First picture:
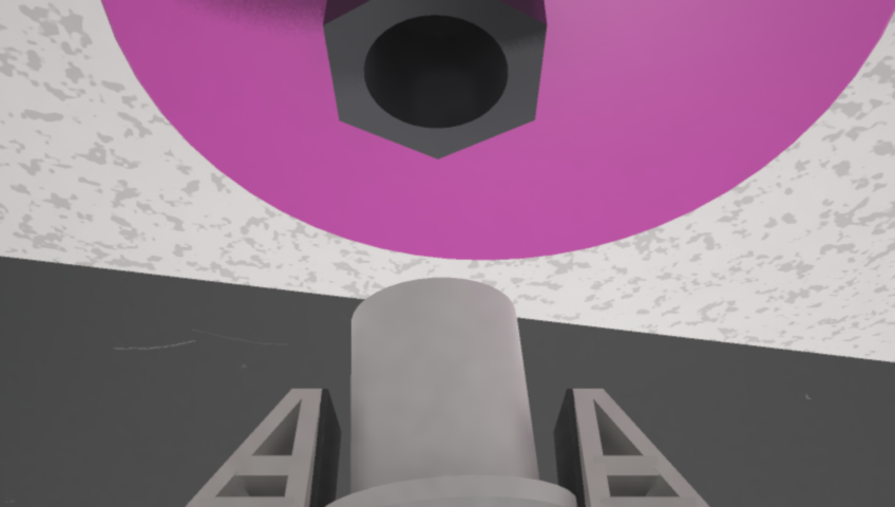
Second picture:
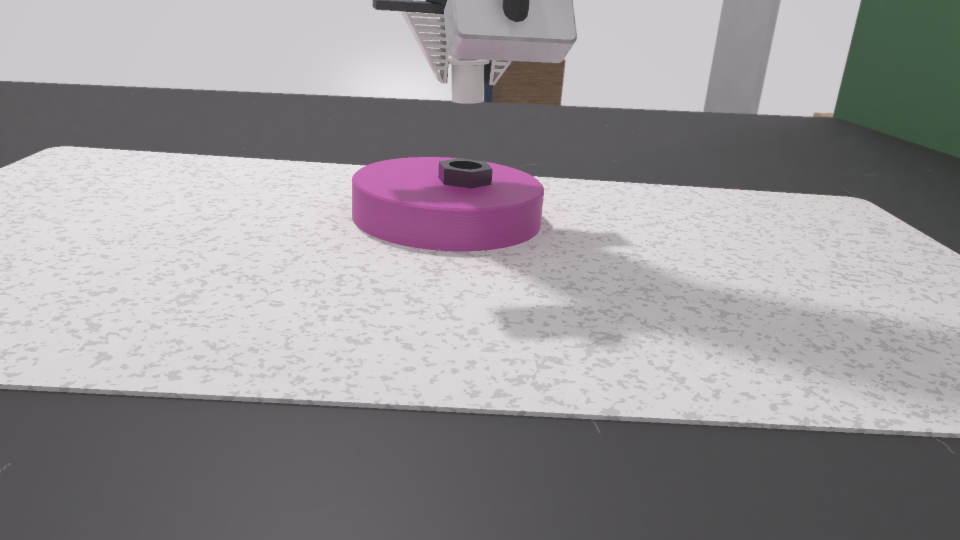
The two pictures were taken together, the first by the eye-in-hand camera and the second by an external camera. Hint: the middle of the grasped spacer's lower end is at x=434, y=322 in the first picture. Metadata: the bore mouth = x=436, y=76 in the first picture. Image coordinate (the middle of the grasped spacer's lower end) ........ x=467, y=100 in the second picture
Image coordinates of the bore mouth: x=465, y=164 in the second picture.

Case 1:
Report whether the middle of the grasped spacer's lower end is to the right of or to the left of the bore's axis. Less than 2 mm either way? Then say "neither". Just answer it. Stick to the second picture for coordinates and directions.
neither

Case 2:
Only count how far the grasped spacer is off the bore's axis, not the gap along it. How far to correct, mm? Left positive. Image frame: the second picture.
-1.1 mm

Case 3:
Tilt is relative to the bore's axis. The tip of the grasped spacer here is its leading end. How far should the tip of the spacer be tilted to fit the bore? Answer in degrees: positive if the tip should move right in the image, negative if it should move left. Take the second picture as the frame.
-4°

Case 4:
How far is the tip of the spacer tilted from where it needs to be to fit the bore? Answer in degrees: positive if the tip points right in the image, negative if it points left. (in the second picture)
+4°

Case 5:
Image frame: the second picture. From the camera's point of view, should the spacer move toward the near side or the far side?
Toward the near side.

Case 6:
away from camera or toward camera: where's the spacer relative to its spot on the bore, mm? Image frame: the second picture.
away from camera, 4.3 mm
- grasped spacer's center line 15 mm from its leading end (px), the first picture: x=441, y=433
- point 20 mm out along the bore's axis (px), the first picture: x=434, y=170
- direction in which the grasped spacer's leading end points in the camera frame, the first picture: [-0.07, -0.82, 0.57]
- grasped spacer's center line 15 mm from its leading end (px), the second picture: x=467, y=77
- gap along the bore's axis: 42.4 mm
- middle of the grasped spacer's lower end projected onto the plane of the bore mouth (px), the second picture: x=464, y=163
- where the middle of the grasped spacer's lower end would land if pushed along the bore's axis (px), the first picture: x=437, y=97

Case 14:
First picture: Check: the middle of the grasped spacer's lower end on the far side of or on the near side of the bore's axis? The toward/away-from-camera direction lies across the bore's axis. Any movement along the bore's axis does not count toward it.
far side

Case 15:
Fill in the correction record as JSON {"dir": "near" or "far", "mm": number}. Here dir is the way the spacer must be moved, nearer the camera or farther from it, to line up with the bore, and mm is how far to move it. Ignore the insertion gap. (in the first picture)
{"dir": "near", "mm": 4.4}

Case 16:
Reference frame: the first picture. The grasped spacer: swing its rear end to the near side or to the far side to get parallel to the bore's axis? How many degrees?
near side, 1°

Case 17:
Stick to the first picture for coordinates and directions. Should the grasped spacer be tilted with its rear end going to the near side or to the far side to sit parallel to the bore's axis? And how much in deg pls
near side, 1°
